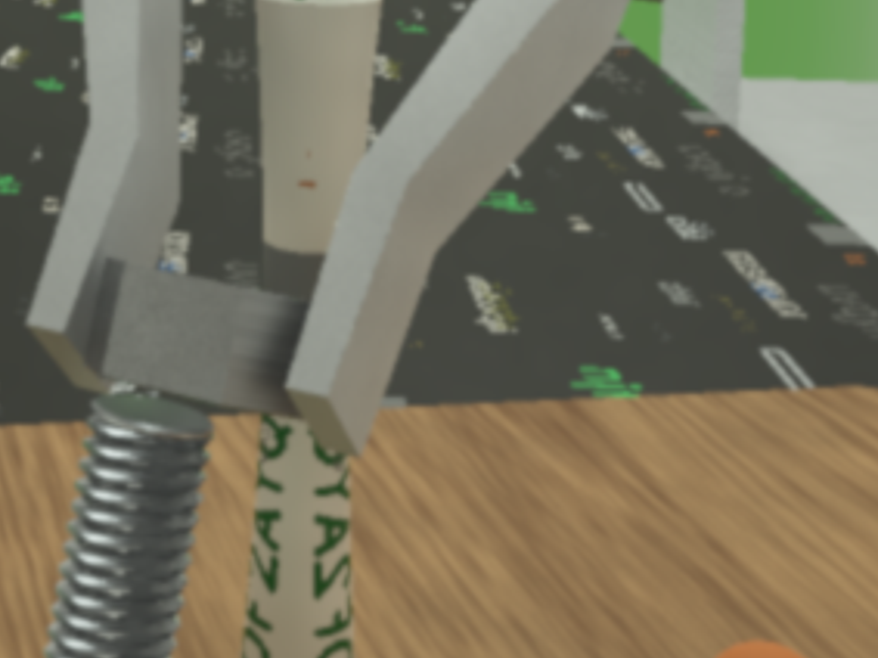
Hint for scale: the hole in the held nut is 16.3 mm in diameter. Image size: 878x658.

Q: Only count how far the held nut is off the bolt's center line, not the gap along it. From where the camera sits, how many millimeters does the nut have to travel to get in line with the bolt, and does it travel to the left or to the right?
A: 4 mm, to the left
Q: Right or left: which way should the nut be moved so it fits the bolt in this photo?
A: left
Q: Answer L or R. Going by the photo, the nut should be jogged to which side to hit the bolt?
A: L
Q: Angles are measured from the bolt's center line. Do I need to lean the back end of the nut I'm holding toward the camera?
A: Yes.
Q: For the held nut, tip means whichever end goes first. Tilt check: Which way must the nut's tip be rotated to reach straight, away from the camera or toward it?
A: The tip must be rotated 9° away from the camera.
